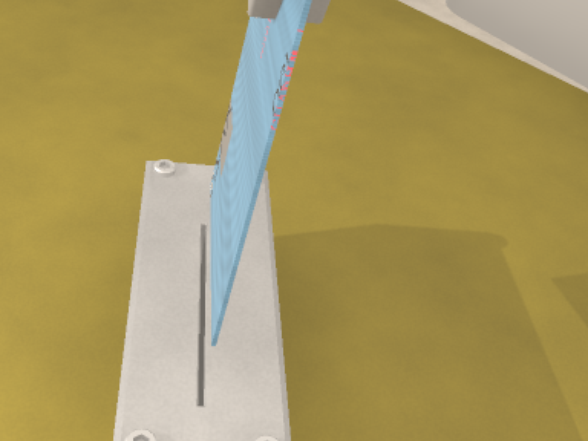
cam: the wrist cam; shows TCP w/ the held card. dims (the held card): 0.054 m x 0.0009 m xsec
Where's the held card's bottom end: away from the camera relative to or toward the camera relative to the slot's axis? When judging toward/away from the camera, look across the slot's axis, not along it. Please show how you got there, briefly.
Tip at (212, 255), slot at (202, 303)
Gap along the axis ≈ 14.4 mm
Pushed straight in, it lands at (206, 298)
Its miss has a component of 4.8 px away from the camera
Scale that way ≈ 3.26 px/mm
Offset = 4.8 / 3.26 = 1.5 mm
Final answer: away

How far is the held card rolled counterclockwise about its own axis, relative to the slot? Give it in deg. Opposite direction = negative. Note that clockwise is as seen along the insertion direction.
0

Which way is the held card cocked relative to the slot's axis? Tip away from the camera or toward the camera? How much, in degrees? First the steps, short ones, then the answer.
If it were straight, the held card would be seen about 45° from end-on
It's seen about 51° from end-on
Its tail end leans 51 - 45 = 6° away from the camera, so its tip points toward the camera
Final answer: toward, 6°

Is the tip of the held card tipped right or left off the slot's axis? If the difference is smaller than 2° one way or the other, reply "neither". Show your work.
Tip at (212, 255)
50 mm back along its center line: (263, 55)
If it were straight, that would be at (240, 63)
The difference has a component of 21.8 px right
At about 5.37 px/mm, that's 21.8 / 5.37 = 4.1 mm
Its tail end leans asin(4.1 / 50) = 5° that way, so its tip points left
Final answer: left

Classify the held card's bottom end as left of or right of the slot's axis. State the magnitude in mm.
right, 0.7 mm

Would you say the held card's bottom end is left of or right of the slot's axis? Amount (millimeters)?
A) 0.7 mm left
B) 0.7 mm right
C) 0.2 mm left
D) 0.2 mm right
B

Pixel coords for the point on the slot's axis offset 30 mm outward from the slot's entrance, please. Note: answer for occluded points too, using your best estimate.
(216, 208)

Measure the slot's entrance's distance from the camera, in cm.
17.8 cm

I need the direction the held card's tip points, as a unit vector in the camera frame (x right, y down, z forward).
[-0.20, 0.83, 0.52]
